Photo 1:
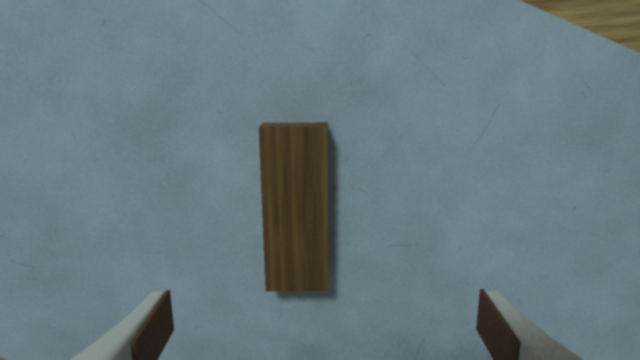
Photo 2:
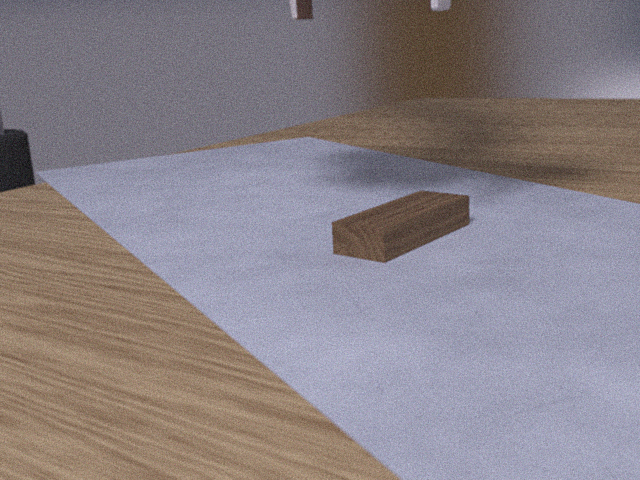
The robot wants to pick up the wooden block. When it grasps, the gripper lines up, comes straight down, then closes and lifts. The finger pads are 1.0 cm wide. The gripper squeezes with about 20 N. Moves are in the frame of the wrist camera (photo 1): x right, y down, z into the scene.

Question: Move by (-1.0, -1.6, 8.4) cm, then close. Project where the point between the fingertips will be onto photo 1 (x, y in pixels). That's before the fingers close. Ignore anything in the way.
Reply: (298, 209)

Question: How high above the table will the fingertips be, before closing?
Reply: 0.8 cm

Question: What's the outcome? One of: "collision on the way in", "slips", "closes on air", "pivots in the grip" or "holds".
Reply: holds
